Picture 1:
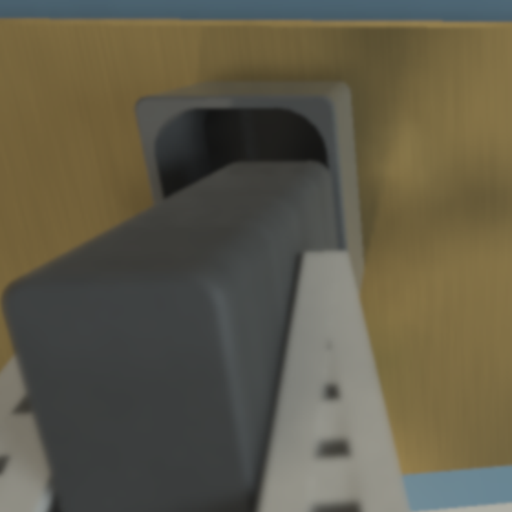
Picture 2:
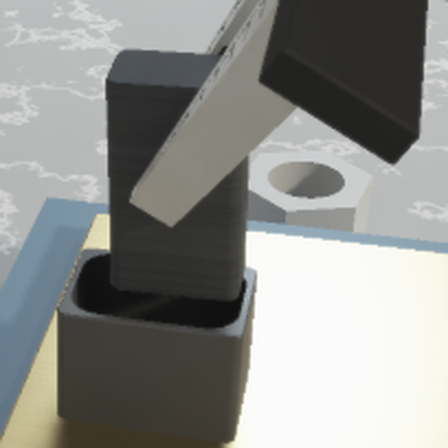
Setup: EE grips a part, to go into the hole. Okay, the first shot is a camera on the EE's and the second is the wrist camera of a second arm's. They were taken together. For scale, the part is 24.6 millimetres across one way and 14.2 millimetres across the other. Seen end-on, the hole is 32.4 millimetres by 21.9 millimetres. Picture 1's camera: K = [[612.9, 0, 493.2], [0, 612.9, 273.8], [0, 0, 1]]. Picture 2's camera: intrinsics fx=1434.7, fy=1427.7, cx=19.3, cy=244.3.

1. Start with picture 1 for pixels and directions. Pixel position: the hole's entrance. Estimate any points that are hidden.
[253, 228]

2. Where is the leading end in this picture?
[286, 249]

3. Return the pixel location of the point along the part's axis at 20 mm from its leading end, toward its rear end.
[245, 304]

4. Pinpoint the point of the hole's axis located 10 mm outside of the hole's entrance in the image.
[235, 252]

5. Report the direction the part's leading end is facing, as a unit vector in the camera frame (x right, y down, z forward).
[-0.09, -0.34, 0.94]

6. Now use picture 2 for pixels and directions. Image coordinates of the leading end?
[178, 276]

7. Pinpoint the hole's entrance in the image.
[159, 289]

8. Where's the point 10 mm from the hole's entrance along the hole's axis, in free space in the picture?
[161, 245]

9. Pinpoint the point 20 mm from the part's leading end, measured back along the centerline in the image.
[179, 189]

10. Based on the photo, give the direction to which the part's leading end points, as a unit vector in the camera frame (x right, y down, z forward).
[0.06, 0.83, 0.56]

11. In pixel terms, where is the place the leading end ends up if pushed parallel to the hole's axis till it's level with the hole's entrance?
[178, 279]

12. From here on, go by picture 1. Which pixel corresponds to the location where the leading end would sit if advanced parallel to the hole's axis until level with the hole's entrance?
[287, 247]

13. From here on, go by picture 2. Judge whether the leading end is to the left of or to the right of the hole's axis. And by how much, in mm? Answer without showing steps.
3.6 mm right

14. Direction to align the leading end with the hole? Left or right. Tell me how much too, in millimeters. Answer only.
3.6 mm left

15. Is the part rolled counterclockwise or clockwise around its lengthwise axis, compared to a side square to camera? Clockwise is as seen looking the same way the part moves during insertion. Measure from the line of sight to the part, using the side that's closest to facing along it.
Clockwise

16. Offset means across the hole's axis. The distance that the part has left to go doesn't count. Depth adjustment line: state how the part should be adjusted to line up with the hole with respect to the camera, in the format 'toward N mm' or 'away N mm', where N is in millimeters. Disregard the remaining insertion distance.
toward 3.8 mm

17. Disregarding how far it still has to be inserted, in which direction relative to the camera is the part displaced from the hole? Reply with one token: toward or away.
away

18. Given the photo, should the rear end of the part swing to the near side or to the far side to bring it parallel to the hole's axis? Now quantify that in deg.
2° to the far side

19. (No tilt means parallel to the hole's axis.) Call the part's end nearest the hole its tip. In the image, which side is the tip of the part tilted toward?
Right

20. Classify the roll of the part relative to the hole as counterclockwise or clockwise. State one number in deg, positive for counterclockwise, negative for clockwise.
0

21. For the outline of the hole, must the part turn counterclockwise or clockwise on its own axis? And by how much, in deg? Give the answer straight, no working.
0°
